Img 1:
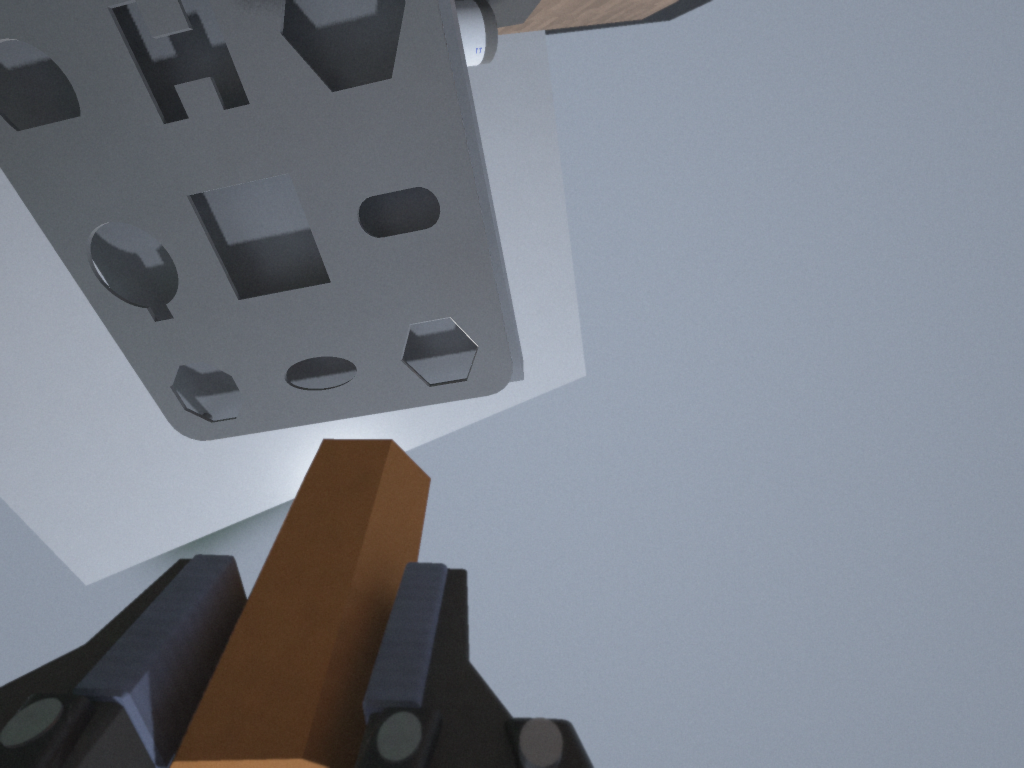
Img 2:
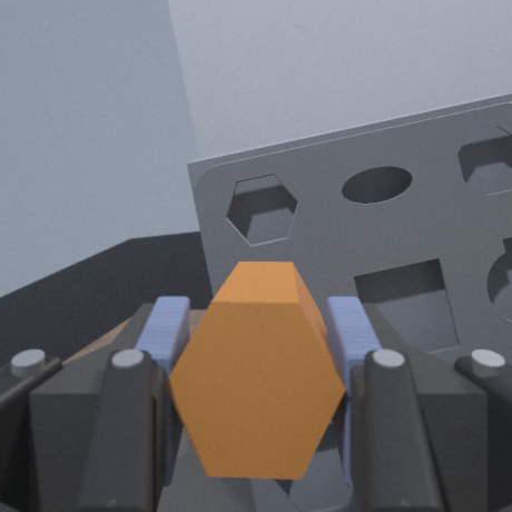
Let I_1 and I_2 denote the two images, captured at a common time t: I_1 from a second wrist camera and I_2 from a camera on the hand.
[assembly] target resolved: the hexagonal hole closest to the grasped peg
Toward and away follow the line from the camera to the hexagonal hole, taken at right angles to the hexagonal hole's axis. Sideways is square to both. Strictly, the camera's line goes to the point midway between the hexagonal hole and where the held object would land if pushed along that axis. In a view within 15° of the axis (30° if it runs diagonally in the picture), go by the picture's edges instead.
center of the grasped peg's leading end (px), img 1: (367, 478)
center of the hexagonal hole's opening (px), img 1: (439, 353)
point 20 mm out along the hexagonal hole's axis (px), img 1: (431, 374)
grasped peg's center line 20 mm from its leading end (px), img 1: (342, 560)
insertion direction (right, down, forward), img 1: [0.00, -0.47, 0.88]
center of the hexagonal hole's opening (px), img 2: (262, 210)
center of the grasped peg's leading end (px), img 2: (265, 311)
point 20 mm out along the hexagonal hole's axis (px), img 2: (261, 219)
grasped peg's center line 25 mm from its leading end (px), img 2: (261, 338)
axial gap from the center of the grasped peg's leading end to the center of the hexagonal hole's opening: 91.6 mm
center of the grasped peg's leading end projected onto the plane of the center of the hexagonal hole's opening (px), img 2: (265, 232)
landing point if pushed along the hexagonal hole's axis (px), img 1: (434, 331)

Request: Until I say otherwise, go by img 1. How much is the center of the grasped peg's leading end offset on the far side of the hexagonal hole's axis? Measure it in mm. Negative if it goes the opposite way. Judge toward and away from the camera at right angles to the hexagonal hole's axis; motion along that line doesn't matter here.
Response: -8.2

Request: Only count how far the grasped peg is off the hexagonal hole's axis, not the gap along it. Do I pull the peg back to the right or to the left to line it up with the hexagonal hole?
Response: right

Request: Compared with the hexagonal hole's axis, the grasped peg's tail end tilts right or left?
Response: right

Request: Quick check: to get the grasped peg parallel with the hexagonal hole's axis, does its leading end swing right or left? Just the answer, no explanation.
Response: right

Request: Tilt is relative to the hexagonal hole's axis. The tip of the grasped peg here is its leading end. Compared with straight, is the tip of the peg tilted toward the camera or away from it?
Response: The tip is tilted 7° toward the camera.

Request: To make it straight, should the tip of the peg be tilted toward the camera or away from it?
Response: The tip should be tilted 7° away from the camera.

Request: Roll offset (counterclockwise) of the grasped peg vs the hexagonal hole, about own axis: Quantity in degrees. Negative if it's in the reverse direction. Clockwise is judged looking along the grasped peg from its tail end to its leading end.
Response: -12

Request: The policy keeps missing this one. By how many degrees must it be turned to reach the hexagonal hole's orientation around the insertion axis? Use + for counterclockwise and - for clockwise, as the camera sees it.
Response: 12°

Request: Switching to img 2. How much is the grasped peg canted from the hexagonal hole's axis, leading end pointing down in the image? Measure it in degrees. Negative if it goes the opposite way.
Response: 9

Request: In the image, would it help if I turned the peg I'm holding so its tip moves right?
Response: No

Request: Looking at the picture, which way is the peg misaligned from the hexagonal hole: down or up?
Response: Down

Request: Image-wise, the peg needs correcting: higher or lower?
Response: Higher
